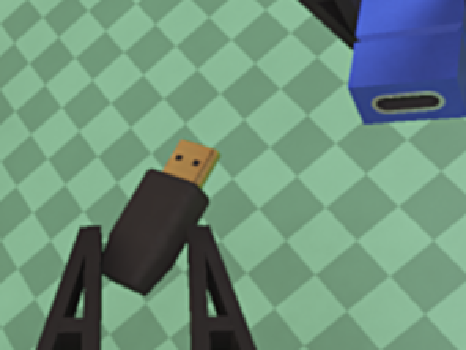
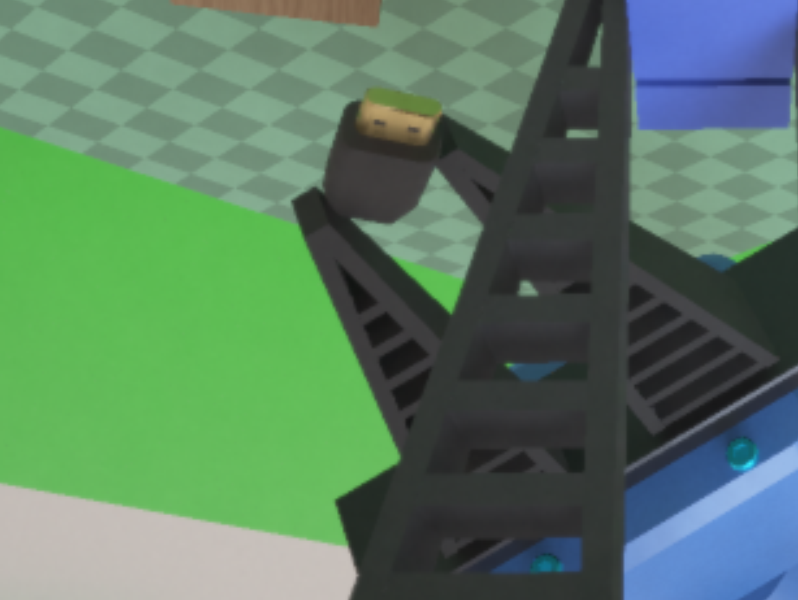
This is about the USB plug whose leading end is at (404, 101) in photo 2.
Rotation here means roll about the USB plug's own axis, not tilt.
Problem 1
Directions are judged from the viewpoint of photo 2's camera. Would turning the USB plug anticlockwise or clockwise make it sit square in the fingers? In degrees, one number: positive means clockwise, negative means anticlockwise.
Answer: -34
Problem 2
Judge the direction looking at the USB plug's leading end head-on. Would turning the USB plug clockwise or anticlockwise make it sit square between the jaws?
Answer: Anticlockwise
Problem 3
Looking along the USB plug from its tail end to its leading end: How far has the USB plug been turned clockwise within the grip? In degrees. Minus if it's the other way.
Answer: -34
